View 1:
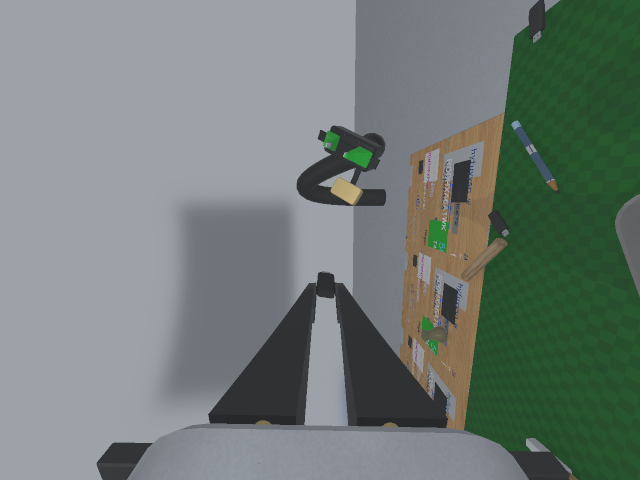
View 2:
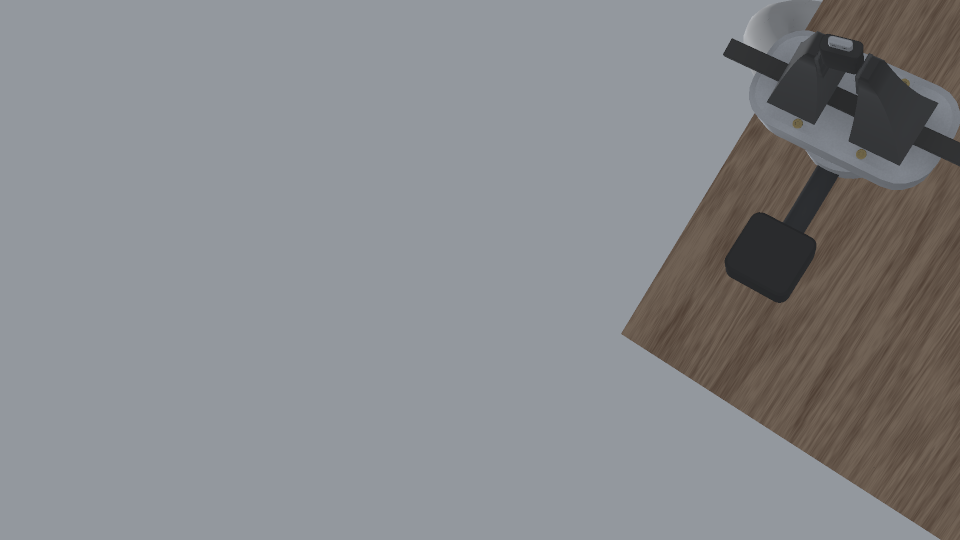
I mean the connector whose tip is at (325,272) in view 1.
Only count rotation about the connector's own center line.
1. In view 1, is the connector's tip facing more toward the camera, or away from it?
away
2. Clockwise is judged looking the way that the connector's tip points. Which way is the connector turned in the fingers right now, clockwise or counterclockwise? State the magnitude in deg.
9.4 degrees clockwise
